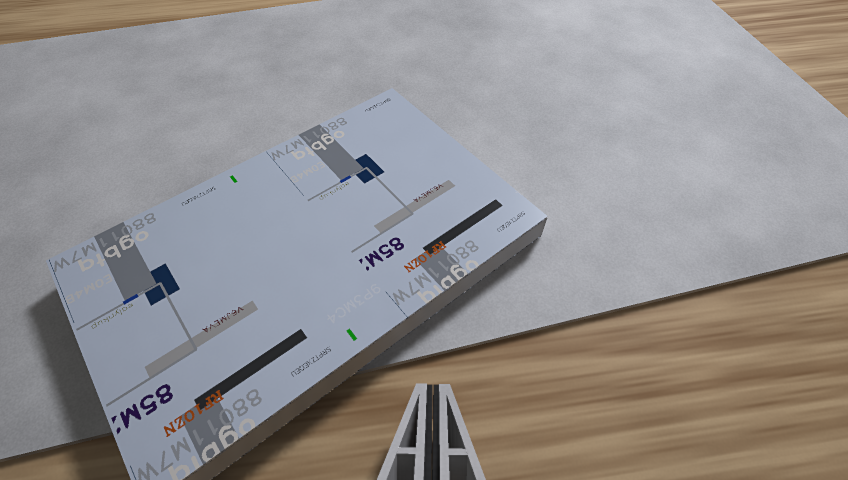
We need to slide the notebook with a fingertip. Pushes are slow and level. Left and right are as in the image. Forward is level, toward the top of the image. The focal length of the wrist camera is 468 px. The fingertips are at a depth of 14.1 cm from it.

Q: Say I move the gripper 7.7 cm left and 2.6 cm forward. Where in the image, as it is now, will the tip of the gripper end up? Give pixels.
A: [201, 328]

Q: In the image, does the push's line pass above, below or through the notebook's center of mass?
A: Below it

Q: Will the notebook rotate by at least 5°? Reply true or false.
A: true
